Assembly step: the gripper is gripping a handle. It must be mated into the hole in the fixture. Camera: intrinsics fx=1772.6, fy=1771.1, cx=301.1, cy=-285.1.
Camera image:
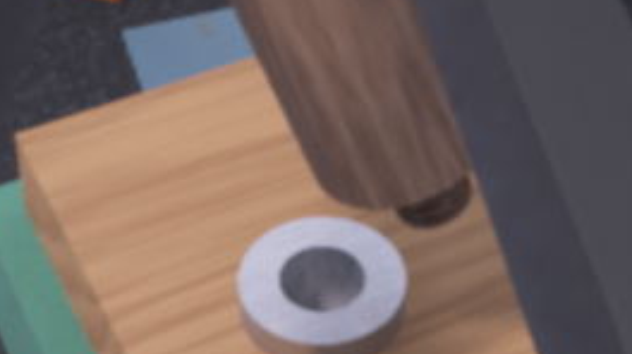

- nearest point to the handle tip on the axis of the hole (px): (320, 198)
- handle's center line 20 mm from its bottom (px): (379, 79)
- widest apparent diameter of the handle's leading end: 79 px
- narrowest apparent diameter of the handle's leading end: 54 px
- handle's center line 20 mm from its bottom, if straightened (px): (437, 71)
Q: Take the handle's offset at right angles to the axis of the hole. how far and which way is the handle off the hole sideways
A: 13.9 mm right
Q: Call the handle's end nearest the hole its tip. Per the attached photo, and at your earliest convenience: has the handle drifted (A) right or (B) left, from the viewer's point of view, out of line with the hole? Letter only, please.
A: A
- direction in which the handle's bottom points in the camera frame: [0.35, 0.83, 0.44]
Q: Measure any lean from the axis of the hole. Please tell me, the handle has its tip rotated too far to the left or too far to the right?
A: Too far to the right.
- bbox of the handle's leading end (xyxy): [397, 171, 472, 231]
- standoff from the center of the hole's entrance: 13.4 mm
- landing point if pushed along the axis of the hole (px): (433, 281)
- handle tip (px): (435, 200)
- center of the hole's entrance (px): (321, 278)
